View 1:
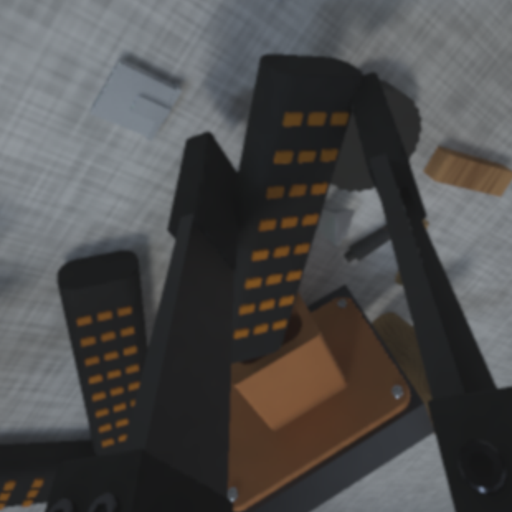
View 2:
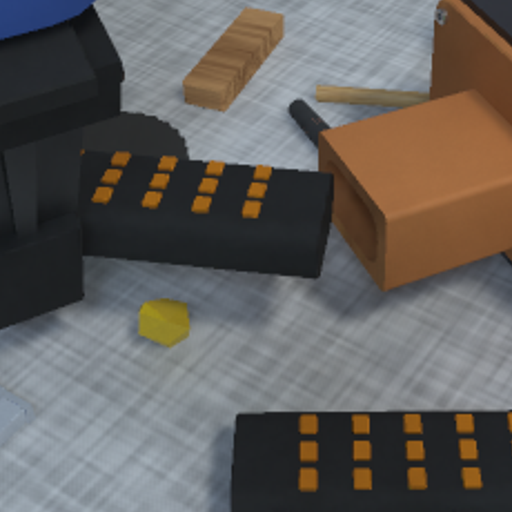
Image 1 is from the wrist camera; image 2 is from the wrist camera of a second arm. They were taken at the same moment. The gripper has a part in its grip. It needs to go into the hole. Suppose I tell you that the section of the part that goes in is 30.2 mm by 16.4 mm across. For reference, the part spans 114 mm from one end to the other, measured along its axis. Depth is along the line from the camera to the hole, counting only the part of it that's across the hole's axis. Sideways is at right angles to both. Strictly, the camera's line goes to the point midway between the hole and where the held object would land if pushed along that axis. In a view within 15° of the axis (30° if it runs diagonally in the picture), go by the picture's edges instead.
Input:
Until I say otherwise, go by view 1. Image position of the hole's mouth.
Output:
[266, 333]
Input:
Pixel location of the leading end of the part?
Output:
[244, 341]
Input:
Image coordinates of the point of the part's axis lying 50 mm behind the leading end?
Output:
[268, 241]
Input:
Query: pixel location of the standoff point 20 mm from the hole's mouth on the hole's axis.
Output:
[249, 307]
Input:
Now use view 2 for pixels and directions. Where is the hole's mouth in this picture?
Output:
[350, 210]
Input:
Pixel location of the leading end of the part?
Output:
[326, 225]
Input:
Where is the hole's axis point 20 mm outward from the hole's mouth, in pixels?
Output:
[278, 232]
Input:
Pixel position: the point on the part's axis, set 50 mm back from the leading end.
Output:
[126, 205]
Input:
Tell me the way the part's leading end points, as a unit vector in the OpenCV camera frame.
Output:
[0.99, 0.10, -0.09]
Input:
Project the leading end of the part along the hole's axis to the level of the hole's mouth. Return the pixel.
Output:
[364, 213]
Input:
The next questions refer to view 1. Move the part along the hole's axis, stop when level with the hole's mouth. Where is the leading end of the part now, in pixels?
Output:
[253, 354]
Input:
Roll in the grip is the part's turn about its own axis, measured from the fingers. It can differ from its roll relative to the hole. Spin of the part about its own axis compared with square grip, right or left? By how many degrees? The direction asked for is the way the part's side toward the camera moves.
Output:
Right, 29°
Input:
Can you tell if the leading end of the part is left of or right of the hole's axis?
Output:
Left
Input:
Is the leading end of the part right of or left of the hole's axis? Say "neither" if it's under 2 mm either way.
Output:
Left
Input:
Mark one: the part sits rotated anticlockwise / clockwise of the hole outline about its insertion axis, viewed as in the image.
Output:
anticlockwise
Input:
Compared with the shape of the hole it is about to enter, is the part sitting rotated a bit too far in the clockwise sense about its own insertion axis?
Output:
No
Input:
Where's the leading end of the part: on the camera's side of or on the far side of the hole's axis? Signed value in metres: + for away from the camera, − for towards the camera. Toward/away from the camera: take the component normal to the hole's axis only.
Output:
-0.003
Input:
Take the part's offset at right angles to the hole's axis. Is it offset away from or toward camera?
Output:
Toward
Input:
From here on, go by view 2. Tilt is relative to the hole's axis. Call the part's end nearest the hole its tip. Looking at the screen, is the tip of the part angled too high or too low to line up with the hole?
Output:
Too low
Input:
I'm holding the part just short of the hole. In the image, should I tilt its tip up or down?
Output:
Up
